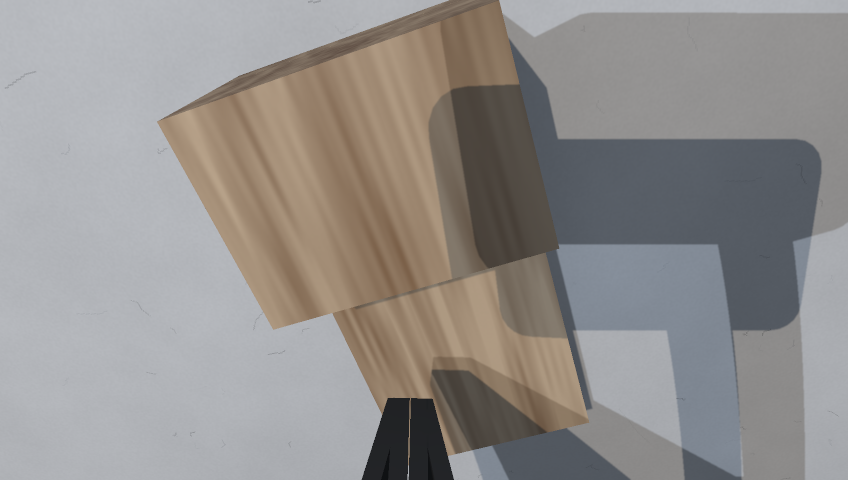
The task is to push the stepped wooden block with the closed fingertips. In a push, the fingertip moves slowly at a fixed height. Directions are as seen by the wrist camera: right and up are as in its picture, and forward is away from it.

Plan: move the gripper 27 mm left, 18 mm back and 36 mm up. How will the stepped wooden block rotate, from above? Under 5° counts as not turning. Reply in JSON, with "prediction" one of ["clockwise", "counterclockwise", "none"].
{"prediction": "clockwise"}
